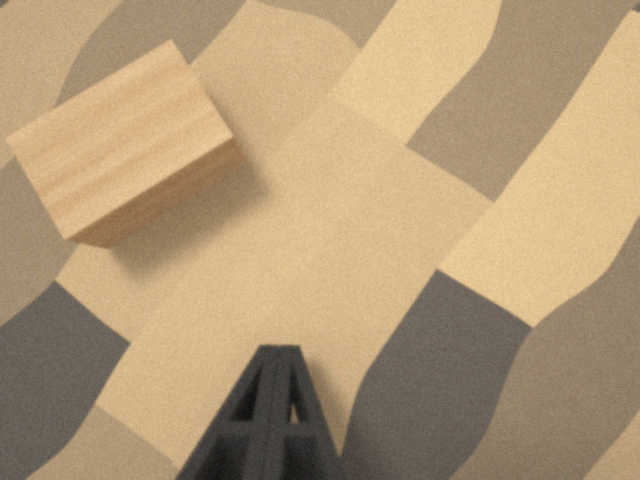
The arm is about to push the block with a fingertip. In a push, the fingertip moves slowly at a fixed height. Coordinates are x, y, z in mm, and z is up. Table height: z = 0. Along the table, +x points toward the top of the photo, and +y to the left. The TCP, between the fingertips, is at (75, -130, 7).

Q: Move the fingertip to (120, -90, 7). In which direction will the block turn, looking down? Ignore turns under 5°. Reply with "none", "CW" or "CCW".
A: CW

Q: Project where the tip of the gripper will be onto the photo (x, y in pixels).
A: (124, 183)
